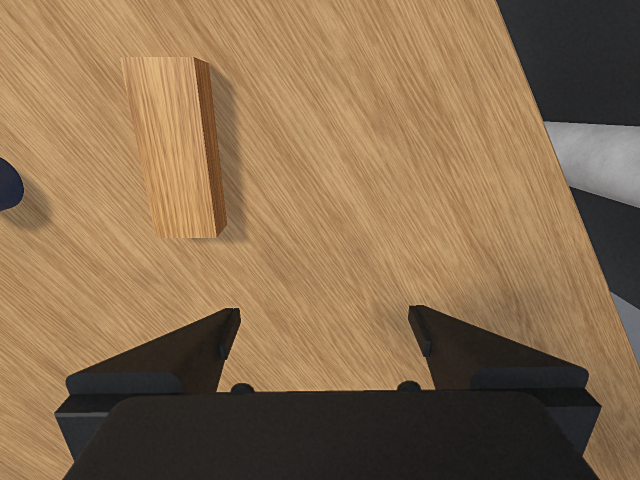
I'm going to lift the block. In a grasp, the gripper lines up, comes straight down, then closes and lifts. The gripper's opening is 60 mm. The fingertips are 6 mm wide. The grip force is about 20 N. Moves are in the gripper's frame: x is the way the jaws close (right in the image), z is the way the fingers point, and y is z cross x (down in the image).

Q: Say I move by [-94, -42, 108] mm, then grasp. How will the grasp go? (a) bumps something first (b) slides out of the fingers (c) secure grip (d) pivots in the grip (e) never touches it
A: e

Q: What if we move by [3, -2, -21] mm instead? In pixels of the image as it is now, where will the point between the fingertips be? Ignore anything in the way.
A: [334, 348]

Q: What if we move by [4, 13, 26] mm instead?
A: [333, 304]
